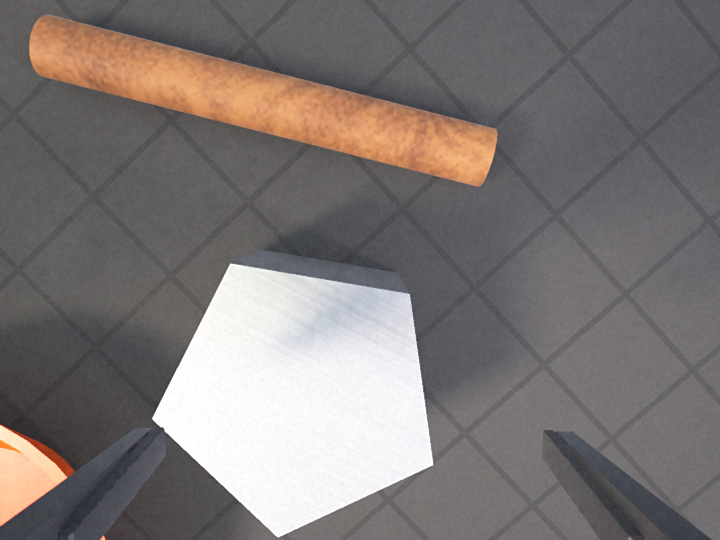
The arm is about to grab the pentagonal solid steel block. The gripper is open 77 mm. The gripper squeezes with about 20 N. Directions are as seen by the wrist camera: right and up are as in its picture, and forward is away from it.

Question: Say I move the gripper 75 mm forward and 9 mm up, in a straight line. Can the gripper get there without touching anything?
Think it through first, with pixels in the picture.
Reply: Path of the gripper's tip: (353, 442) to (356, 348)
Height above the table: 72 mm to -3 mm
After 30 mm, a finger hits the pentagonal solid steel block at (203, 402).
Answer: No.

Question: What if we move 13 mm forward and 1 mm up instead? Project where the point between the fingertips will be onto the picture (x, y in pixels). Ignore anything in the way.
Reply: (354, 421)
